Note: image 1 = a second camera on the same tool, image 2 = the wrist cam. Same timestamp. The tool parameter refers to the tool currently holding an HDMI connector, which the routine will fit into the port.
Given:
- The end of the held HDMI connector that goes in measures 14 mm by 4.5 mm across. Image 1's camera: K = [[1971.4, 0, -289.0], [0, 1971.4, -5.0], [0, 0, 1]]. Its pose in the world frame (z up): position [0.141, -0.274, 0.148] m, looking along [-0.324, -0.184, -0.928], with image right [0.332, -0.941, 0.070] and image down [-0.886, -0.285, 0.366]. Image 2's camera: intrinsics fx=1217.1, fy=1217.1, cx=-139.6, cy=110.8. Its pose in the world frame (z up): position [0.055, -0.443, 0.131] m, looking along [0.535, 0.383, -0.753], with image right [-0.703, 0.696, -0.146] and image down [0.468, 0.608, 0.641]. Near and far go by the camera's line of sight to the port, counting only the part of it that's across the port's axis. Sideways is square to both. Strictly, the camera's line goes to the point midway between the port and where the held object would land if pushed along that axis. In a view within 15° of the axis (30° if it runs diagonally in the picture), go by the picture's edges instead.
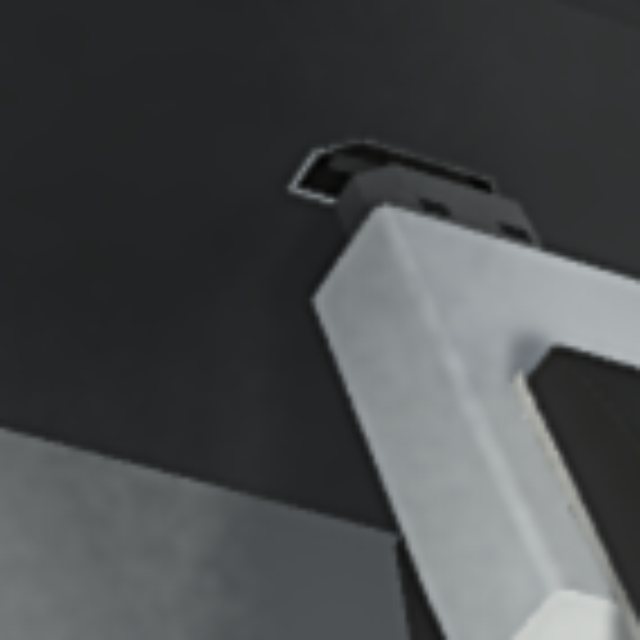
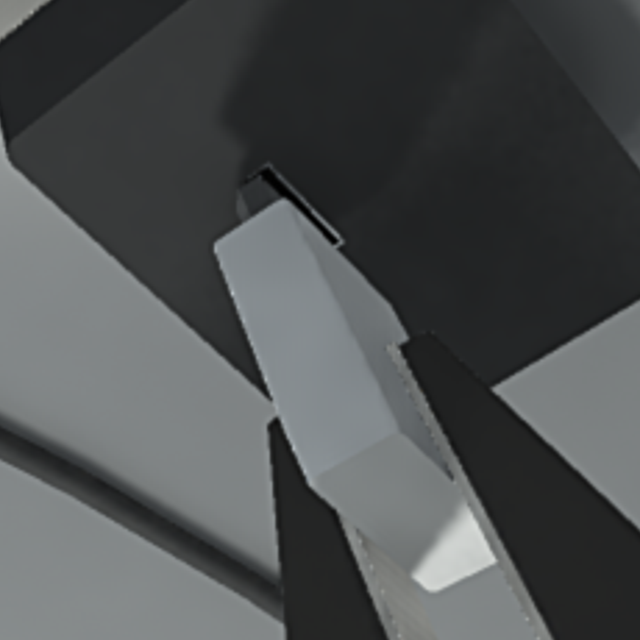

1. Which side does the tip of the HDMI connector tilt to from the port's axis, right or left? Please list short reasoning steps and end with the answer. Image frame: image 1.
Tip at [438, 205]
10 mm back along its center line: [485, 300]
If it were straight, that would be at [482, 305]
The difference has a component of 4.4 px right
At about 16.01 px/mm, that's 4.4 / 16.01 = 0.3 mm
Its tail end leans asin(0.3 / 10) = 2° that way, so its tip points left
Answer: Left
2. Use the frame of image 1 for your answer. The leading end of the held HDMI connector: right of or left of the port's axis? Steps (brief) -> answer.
Tip at [438, 205], port at [405, 188]
Gap along the axis ≈ 1.8 mm
Pushed straight in, it lands at [430, 188]
Its miss has a component of 23.2 px right
Scale that way ≈ 14.83 px/mm
Offset = 23.2 / 14.83 = 1.6 mm
Answer: Right
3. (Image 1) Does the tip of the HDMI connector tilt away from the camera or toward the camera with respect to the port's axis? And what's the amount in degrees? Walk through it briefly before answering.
If it were straight, the HDMI connector would be seen about 44° from end-on
It's seen about 43° from end-on
Its tail end leans 44 - 43 = 1° toward the camera, so its tip points away from the camera
Answer: Away, 1°
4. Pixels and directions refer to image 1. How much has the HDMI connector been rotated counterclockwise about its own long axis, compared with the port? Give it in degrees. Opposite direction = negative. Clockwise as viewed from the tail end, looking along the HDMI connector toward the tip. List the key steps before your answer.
Across its tip, its midline runs from [421, 228] to [455, 180]
Matched to the port, that would run from [421, 228] to [455, 180]
So it's rolled about 0°
Answer: 0
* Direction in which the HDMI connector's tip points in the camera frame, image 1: [0.00, -0.54, 0.84]
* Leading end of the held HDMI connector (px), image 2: [277, 222]
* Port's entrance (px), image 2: [285, 217]
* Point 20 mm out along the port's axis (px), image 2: [351, 336]
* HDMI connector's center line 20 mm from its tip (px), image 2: [336, 347]
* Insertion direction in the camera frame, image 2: [-0.03, -0.51, 0.86]
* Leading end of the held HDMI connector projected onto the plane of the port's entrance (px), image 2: [272, 212]
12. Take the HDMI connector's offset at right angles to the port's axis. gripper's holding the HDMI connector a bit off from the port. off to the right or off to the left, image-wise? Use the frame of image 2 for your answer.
to the left
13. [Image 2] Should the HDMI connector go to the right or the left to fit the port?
It should go to the right.
